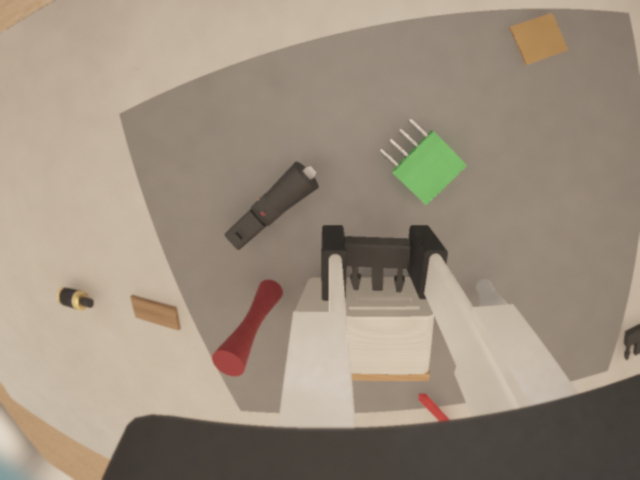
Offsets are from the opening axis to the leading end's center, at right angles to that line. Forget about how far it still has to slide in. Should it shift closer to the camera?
Yes
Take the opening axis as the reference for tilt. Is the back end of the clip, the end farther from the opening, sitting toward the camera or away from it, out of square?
Toward the camera
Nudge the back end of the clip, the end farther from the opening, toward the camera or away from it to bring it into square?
Away from it
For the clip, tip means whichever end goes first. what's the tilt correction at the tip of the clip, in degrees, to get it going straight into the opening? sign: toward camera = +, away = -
+18°
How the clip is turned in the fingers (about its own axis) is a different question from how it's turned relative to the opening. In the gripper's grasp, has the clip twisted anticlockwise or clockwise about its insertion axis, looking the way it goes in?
Clockwise
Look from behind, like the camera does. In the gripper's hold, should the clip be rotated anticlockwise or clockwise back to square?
It should be rotated anticlockwise by 11 degrees.
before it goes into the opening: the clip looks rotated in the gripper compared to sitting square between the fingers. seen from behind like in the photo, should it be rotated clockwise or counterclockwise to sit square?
counterclockwise
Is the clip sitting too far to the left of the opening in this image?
Yes
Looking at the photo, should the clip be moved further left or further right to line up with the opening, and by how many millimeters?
Further right, 3.8 mm
